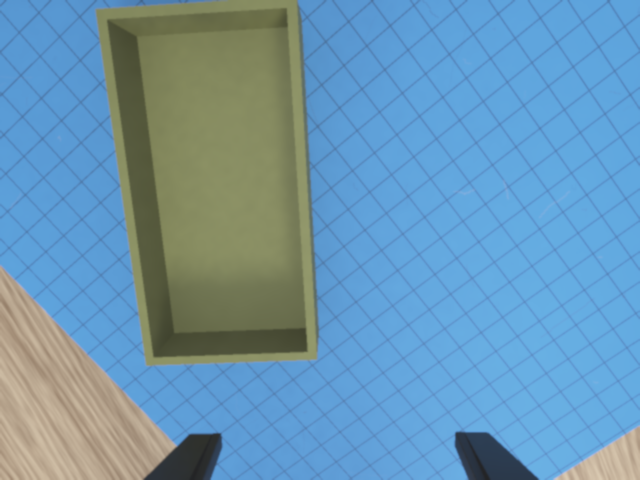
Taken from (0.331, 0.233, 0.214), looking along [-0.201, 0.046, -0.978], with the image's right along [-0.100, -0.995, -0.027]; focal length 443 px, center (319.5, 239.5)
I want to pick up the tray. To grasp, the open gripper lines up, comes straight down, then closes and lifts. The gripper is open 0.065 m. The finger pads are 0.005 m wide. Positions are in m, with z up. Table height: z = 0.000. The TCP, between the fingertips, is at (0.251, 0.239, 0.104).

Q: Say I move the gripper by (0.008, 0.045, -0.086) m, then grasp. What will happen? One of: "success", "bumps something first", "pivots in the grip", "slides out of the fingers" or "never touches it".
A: bumps something first

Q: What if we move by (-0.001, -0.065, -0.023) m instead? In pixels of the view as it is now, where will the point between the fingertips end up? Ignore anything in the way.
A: (535, 381)

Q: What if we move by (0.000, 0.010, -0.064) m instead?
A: (312, 343)

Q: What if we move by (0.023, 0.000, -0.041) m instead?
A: (330, 309)
